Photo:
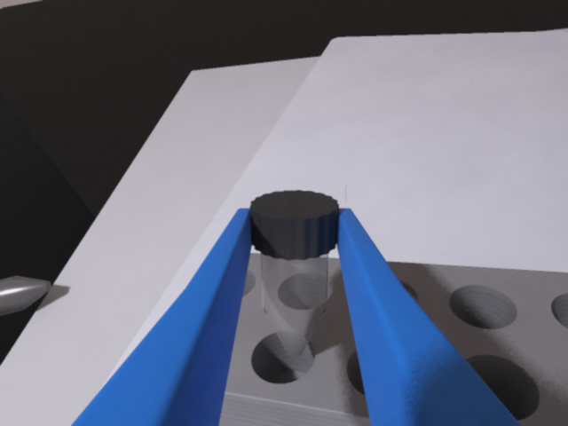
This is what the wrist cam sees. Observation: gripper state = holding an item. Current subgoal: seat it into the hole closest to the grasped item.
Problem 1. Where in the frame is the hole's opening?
(283,355)
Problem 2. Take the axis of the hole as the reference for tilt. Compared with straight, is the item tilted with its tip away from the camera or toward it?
It's tilted with its tip toward the camera.
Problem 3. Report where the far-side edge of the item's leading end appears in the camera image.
(293,346)
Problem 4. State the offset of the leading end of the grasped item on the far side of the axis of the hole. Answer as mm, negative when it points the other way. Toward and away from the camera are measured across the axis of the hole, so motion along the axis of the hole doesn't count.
-4.5
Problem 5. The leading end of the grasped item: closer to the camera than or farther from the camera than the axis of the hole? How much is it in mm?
4.5 mm closer
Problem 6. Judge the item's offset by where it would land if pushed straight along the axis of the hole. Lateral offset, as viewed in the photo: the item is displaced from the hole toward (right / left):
Right
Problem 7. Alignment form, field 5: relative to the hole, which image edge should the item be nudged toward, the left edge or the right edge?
Left edge
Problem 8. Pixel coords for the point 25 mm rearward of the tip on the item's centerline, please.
(294,293)
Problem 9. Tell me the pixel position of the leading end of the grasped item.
(294,351)
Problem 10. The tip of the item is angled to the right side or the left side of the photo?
It is angled to the left side.
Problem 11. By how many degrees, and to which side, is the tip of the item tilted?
8° to the left
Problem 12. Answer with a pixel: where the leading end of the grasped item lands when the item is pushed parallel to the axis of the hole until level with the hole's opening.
(296,362)
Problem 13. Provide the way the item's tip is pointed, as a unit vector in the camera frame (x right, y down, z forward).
[0.01, 0.94, 0.35]
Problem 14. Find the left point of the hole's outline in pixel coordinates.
(251,362)
